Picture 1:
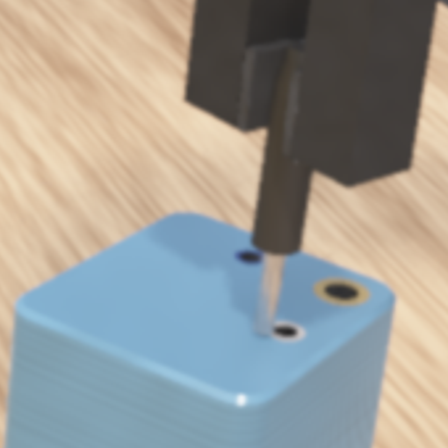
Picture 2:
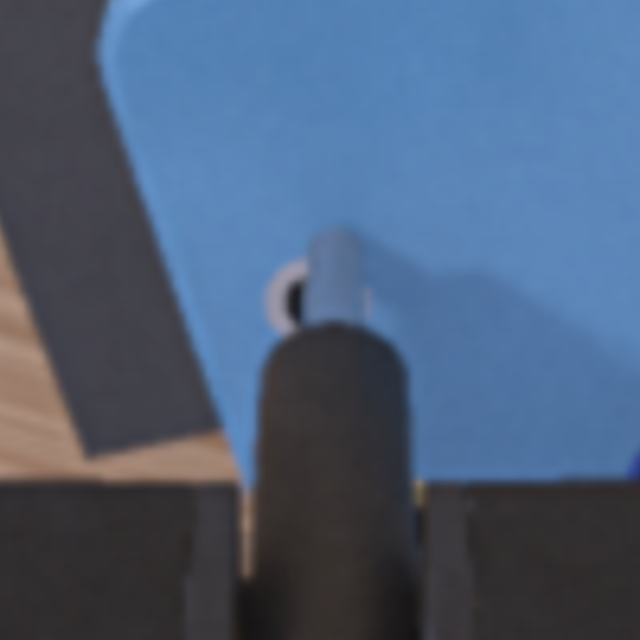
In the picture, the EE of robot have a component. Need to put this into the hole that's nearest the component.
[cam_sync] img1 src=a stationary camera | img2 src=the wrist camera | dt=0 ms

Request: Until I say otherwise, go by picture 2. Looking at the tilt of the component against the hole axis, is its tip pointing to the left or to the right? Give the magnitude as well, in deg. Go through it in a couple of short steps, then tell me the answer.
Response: Tip at (335, 249)
30 mm back along its center line: (332, 494)
If it were straight, that would be at (336, 490)
The difference has a component of 3.9 px to the left
At about 17.68 px/mm, that's 3.9 / 17.68 = 0.2 mm
Its tail end leans asin(0.2 / 30) = 0° that way
Answer: 0 degrees

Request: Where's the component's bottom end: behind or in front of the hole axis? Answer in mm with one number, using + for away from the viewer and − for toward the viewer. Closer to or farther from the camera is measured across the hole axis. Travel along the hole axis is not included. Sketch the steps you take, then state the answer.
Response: Picture 2: tip at (335, 249), hole at (316, 302)
Picture 1: tip at (263, 332), hole at (285, 331)
Let g be the gap along the axis, d the offset away from picture 2's camera, and s the offset to the right in picture 2
s ≈ 1.3 mm
In picture 2 it looks -3.7 mm out along the axis: 0.48 g + 0.88 d - 0.01 s = -3.7
In picture 1 it looks -0.6 mm out along the axis: 0.88 g + 0.35 d + 0.33 s = -0.6
Solving: g = 0.6 mm, d = -4.5 mm
Answer: -4.5
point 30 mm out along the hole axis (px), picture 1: (306, 184)
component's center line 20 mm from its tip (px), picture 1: (277, 234)
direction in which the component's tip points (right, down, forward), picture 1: [-0.16, 0.93, 0.34]
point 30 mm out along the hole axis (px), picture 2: (313, 548)
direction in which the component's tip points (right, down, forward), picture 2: [0.01, -0.28, 0.96]
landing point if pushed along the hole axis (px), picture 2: (335, 244)
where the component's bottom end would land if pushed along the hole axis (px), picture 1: (262, 335)
